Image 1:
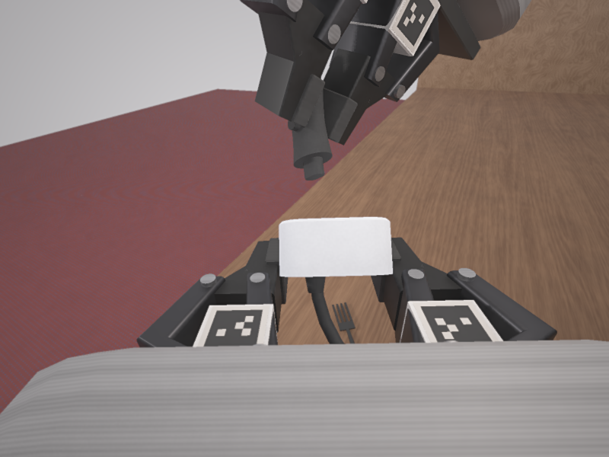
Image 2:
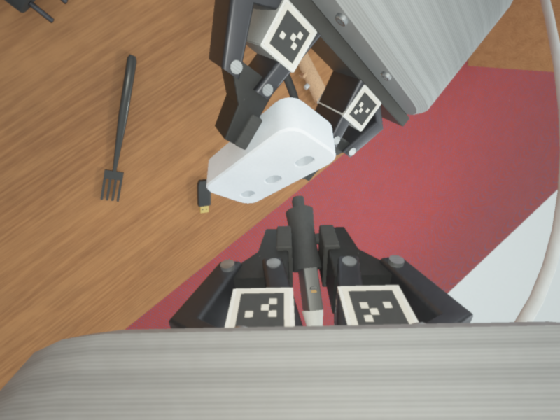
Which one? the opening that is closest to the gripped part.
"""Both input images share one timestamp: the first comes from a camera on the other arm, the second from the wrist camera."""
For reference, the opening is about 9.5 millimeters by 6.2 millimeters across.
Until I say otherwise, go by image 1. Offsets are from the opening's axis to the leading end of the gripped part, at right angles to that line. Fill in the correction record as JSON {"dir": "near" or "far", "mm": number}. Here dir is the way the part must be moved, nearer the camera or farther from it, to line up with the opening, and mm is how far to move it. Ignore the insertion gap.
{"dir": "near", "mm": 5.1}
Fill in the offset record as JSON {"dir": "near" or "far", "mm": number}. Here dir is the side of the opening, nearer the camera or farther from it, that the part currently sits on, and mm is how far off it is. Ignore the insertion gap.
{"dir": "far", "mm": 5.1}
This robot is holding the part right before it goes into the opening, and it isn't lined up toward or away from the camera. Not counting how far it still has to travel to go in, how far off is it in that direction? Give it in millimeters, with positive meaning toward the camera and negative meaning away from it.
-5.1 mm
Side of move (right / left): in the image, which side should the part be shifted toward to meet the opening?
Left
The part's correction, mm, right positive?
-0.7 mm
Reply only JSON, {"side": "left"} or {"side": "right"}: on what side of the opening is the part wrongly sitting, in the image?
{"side": "right"}
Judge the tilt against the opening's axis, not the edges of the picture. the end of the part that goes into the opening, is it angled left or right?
right
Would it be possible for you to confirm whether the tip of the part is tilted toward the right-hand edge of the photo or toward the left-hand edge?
It is tilted toward the right-hand edge.
